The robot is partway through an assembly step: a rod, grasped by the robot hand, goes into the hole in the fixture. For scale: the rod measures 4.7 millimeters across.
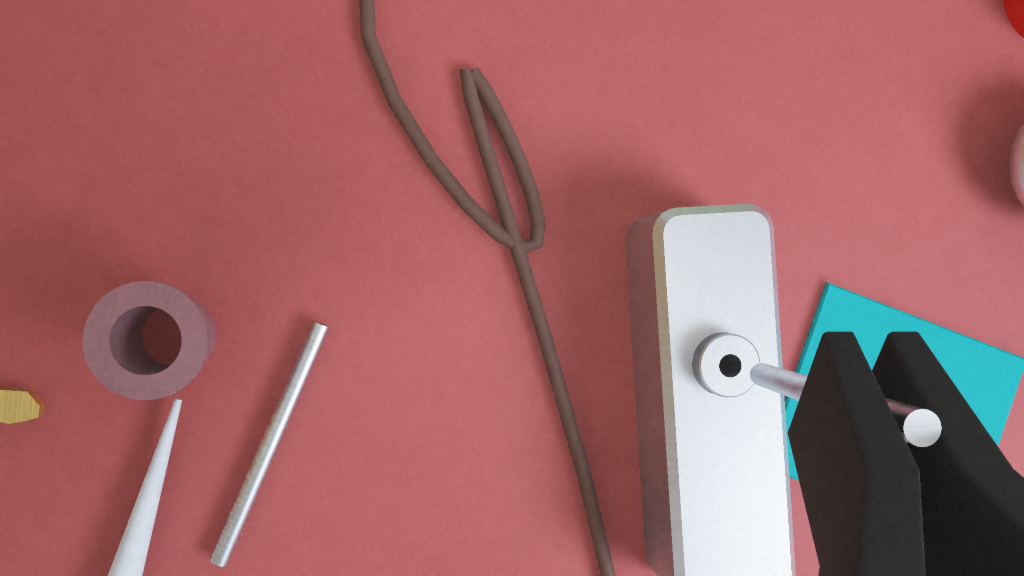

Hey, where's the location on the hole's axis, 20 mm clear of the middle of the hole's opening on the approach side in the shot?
[770, 375]
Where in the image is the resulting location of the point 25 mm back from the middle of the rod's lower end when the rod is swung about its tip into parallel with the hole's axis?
[824, 390]
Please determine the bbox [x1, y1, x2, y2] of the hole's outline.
[719, 354, 741, 377]
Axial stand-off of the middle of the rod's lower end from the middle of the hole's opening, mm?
15 mm
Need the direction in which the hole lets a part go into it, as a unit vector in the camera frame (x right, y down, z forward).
[-0.11, 0.00, 0.99]
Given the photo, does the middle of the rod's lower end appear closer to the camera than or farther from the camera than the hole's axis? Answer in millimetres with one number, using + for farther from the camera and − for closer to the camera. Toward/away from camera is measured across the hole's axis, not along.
1
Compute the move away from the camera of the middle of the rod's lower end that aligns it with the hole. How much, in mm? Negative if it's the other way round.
-1
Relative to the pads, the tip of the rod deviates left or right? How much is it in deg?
0°
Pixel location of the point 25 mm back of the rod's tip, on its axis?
[808, 390]
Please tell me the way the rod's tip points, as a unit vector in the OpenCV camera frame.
[0.00, 0.00, 1.00]
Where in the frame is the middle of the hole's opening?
[730, 365]
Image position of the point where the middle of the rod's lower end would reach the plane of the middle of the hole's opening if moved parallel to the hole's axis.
[732, 367]
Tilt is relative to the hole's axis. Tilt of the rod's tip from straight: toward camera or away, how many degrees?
Away, 6°
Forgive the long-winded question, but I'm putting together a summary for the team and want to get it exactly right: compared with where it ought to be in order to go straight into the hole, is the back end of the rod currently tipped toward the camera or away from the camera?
Toward
